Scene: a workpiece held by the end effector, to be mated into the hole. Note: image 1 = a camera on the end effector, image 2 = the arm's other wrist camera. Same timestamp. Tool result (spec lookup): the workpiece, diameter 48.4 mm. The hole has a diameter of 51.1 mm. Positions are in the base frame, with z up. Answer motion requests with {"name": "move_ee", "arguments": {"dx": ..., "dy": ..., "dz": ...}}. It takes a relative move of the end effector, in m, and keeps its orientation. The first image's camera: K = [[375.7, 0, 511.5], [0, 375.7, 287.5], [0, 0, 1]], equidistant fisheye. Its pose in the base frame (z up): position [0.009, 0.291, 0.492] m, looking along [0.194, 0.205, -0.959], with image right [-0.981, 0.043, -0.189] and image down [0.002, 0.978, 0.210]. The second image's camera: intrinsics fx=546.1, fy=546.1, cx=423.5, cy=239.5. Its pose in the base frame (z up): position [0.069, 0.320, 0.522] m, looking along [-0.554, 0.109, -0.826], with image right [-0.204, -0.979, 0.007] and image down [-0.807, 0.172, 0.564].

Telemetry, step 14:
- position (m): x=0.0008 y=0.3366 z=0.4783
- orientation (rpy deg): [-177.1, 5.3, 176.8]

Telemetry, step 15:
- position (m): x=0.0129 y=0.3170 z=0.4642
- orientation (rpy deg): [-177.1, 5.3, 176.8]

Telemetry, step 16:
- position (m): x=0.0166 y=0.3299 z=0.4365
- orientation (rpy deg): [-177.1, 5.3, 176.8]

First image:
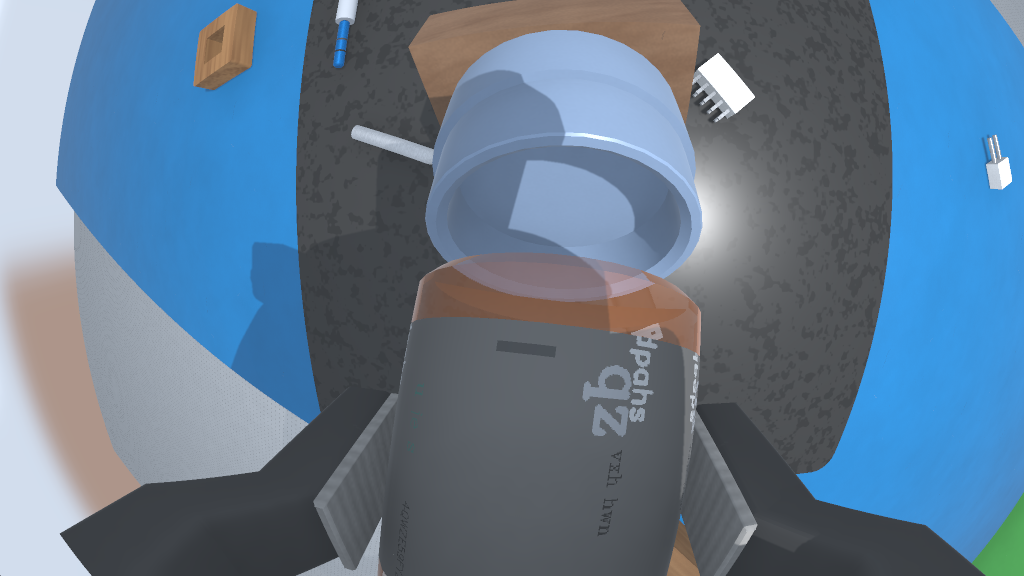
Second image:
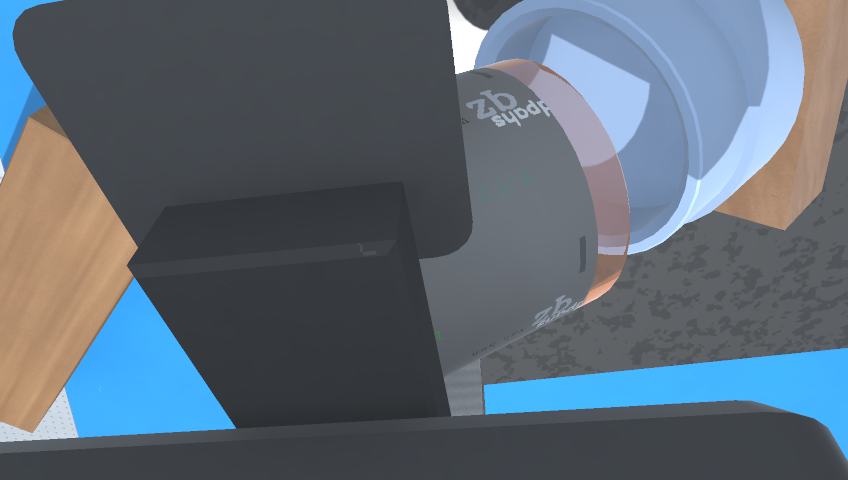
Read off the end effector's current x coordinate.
0.0166 m
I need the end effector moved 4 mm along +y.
{"name": "move_ee", "arguments": {"dx": 0.0000, "dy": 0.0040, "dz": 0.0000}}
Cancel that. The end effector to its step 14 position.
{"name": "move_ee", "arguments": {"dx": -0.0158, "dy": 0.0067, "dz": 0.0418}}
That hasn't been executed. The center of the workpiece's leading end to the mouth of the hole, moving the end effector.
{"name": "move_ee", "arguments": {"dx": 0.0001, "dy": -0.0086, "dz": -0.0170}}
